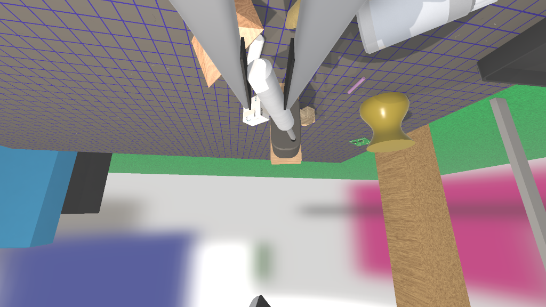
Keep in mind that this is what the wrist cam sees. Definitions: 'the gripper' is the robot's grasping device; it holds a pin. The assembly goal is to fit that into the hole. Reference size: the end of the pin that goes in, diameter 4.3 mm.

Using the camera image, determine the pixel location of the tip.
[294, 139]
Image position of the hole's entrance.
[293, 139]
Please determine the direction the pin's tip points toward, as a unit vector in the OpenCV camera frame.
[0.27, 0.26, 0.93]
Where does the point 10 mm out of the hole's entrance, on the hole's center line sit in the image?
[293, 135]
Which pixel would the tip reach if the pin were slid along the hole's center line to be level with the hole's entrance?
[293, 149]
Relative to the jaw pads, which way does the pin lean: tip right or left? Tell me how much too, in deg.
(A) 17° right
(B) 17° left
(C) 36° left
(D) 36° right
A
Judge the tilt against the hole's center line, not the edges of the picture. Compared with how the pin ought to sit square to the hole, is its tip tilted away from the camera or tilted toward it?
Away from the camera
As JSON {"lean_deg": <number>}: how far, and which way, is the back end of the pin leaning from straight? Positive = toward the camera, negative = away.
{"lean_deg": 2}
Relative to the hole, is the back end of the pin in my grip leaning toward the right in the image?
No
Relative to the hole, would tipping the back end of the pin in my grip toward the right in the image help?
Yes
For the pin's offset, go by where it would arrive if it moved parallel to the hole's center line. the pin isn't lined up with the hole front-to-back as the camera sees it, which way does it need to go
back, away from the camera
